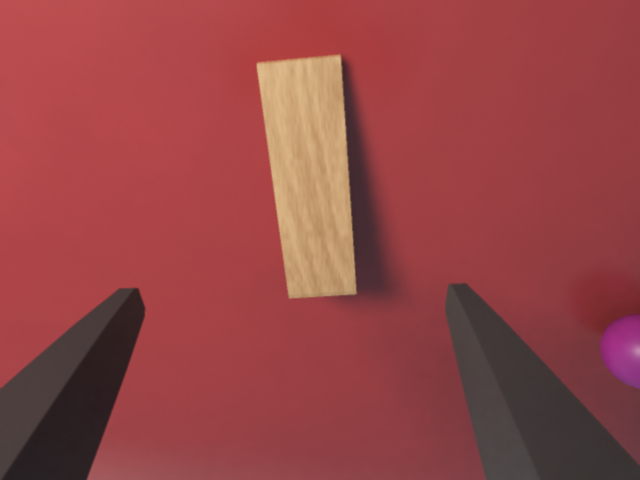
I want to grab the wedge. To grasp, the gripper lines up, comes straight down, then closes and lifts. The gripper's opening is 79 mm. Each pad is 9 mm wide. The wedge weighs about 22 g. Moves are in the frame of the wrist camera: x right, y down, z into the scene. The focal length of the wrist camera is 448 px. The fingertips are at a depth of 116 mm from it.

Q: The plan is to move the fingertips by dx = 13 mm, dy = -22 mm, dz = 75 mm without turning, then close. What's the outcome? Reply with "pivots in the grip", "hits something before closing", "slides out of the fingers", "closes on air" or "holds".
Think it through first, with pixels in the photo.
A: Open fingertips: (241, 223) and (427, 220)
Their height above the table: 10 mm
Way in: clear.
The fingers overlap it by 7 mm from their tips.
Width at the pads: 30 mm
Once gripped, the pads press on it head-on.
Weight: about 22 g
Center of mass: (315, 211), 4 mm horizontally from the middle of where it's gripped
The pads can hold that.
Answer: holds
